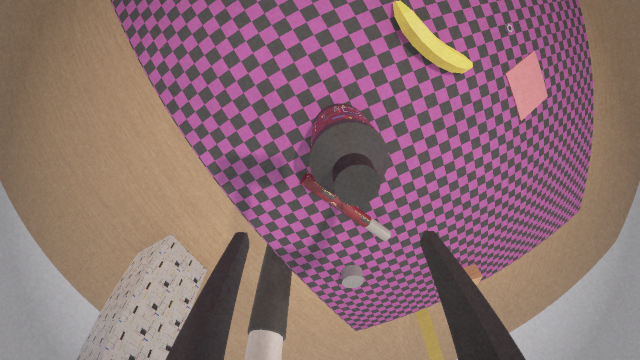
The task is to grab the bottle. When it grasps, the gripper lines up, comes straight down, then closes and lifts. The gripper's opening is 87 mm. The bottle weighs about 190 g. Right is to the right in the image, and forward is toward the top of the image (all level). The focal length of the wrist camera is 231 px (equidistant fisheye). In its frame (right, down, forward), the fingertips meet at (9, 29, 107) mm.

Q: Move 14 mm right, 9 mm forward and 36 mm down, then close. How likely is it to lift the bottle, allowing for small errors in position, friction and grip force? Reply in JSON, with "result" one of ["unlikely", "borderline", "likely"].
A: {"result": "borderline"}
